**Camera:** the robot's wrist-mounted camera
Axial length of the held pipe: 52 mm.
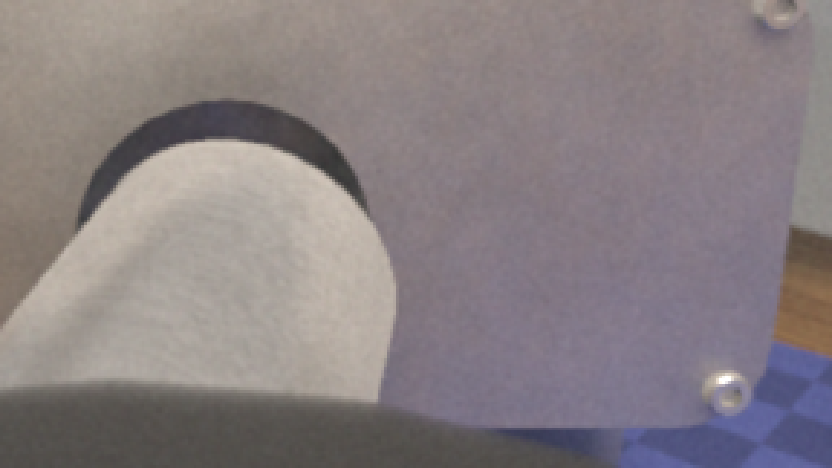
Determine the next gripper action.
Tilt the held pipe's tail end 21° right, pivoting on its leading end. Move the held pipe 2.2 mm away from the camera. Then guide it straight in.
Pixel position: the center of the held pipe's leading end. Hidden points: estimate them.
(237, 283)
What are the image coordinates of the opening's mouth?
(223, 242)
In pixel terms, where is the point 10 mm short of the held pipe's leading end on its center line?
(214, 330)
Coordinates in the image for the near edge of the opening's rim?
(188, 104)
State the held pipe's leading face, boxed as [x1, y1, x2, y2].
[93, 140, 395, 417]
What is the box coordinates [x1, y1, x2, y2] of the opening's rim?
[76, 101, 370, 376]
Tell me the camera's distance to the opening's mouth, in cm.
14.6 cm
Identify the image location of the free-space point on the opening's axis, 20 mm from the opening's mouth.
(240, 312)
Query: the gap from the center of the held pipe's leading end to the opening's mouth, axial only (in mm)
17.3
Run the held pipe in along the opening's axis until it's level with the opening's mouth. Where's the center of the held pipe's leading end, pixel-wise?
(222, 226)
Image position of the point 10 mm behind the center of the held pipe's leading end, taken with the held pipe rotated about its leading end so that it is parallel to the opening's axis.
(247, 324)
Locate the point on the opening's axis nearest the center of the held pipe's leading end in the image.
(237, 302)
